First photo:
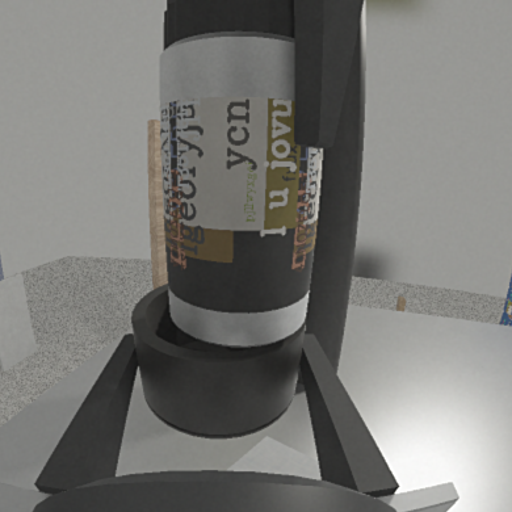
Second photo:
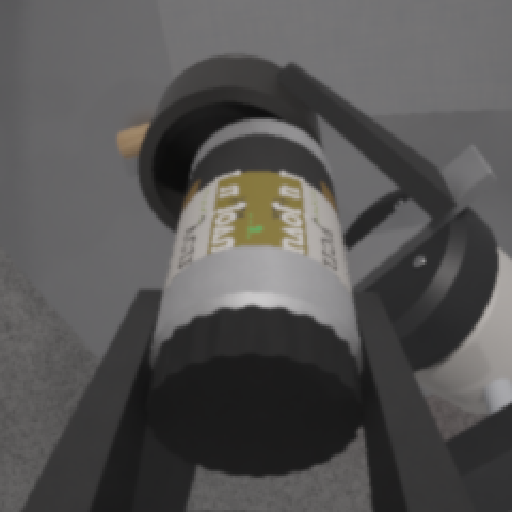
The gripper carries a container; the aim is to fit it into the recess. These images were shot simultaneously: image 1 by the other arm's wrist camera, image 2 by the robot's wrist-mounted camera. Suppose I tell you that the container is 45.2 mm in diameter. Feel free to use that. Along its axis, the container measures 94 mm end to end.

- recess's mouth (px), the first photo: (218, 308)
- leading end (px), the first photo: (237, 312)
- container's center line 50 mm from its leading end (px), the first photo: (241, 158)
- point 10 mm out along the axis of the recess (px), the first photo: (218, 283)
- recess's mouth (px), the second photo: (230, 175)
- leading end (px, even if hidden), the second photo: (261, 180)
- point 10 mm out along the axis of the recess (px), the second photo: (229, 191)
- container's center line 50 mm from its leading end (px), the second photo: (258, 280)
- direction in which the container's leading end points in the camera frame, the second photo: [0.02, -0.62, 0.79]
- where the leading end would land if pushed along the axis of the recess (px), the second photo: (261, 175)
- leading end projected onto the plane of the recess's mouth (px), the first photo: (237, 319)

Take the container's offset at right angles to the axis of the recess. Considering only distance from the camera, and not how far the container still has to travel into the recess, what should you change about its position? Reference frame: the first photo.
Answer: Move it farther from the camera

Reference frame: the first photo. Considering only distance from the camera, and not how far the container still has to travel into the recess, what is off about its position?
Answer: It is too close to the camera
